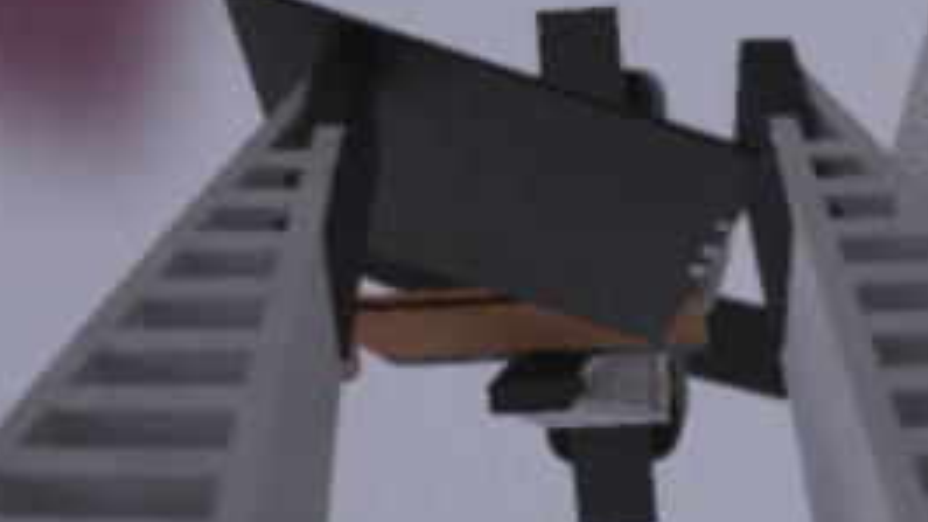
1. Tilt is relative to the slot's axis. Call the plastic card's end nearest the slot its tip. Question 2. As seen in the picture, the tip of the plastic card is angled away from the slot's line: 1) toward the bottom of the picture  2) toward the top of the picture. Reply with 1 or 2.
1
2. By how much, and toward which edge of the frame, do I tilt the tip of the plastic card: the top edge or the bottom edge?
2° toward the top edge
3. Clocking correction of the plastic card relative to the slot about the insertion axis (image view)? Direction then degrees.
CCW 19 deg
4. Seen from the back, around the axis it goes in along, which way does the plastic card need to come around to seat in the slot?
Counterclockwise
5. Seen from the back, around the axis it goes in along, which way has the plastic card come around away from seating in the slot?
Clockwise
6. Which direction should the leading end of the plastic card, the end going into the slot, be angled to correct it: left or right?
right
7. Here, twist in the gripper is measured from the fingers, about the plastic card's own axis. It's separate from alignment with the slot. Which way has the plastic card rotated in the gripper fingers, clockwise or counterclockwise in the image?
Clockwise
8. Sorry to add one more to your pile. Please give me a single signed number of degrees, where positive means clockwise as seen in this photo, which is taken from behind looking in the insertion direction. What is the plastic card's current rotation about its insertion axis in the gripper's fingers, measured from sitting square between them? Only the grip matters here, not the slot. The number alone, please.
19
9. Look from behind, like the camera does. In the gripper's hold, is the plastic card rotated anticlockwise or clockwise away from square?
It's rotated clockwise by 19 degrees.
